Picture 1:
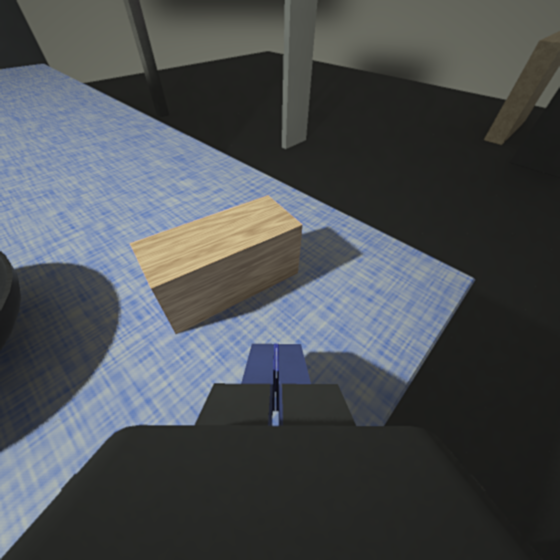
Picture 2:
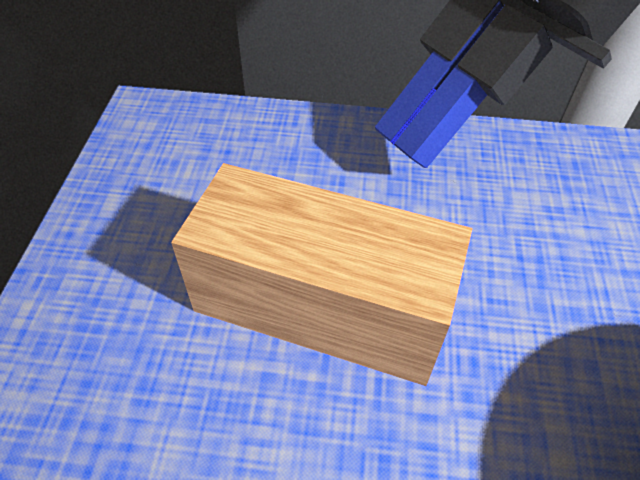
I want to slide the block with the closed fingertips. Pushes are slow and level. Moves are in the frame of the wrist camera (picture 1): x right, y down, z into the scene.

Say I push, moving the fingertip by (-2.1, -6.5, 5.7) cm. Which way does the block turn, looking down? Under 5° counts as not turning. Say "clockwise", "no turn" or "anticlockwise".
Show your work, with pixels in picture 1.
The push goes from (276, 360) to (251, 260).
In picture 1, it goes mostly up.
The center of mass is at (225, 260).
The push's line passes right of the center of mass.
Pushing up, right of the center of mass, turns it counterclockwise.
Answer: anticlockwise
